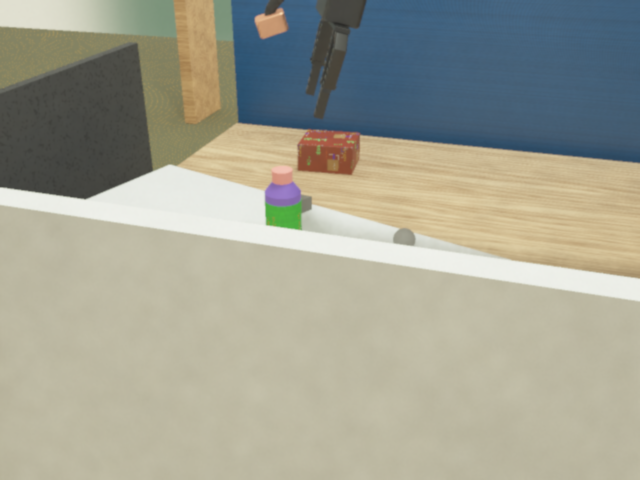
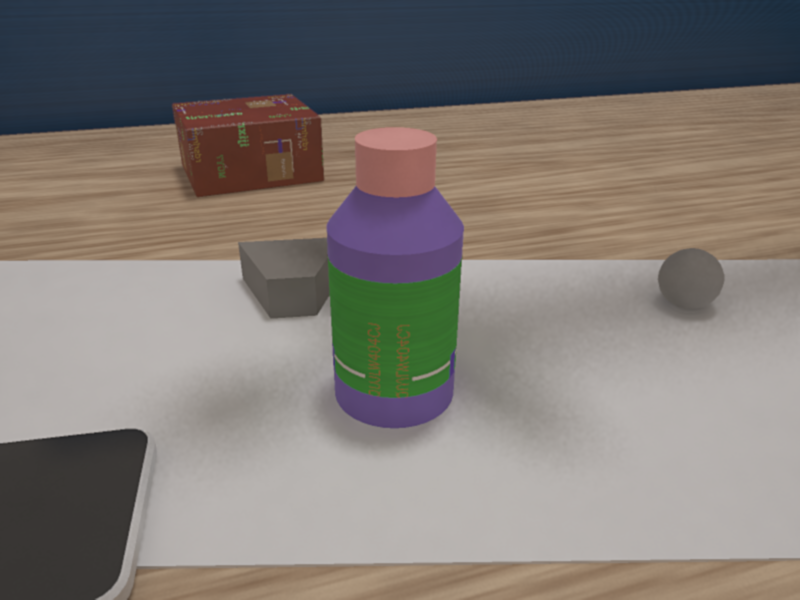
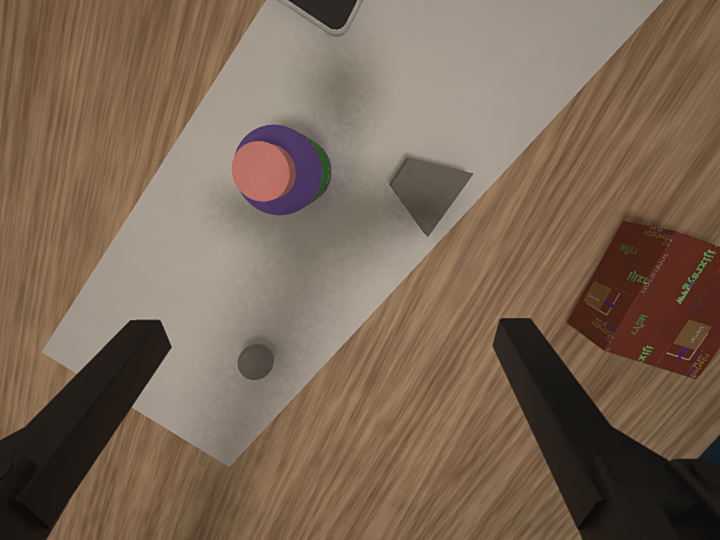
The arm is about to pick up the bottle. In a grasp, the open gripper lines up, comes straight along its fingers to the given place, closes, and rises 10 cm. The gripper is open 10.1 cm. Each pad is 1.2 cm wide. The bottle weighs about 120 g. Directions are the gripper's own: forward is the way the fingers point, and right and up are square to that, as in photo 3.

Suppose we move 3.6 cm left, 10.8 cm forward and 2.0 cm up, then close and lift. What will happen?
It's held firmly, and lifts cleanly.
